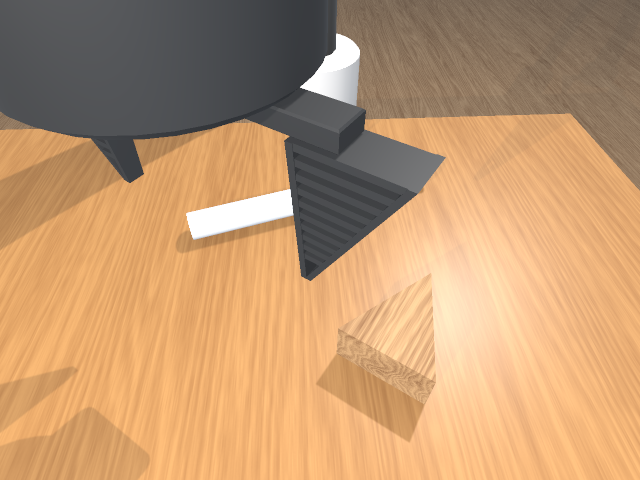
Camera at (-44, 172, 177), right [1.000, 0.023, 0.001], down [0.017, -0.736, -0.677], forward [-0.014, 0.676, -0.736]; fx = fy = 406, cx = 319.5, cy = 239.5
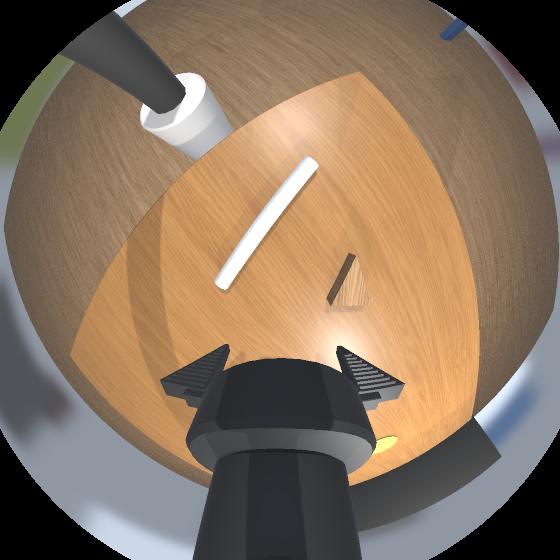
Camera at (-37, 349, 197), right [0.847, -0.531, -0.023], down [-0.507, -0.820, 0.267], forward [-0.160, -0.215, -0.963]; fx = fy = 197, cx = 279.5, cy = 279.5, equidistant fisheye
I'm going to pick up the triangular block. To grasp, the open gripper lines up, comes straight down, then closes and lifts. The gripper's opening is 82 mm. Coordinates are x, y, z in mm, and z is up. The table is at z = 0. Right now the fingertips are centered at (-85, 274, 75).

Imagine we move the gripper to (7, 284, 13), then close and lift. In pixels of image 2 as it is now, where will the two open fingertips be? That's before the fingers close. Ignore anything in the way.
(316, 260) and (391, 263)

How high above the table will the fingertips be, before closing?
13 mm

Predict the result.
It's held firmly, and lifts cleanly.

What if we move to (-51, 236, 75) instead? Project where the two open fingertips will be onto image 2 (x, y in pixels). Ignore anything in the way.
(292, 365) and (386, 358)

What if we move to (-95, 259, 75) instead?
(230, 365) and (331, 367)

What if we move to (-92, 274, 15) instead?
(238, 318) and (316, 319)

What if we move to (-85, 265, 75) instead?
(237, 356) and (341, 357)

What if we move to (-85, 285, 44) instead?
(230, 319) and (323, 320)

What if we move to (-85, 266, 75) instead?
(235, 355) and (340, 355)

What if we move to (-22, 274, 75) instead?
(300, 310) and (404, 307)

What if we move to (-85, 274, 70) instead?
(231, 344) and (335, 345)
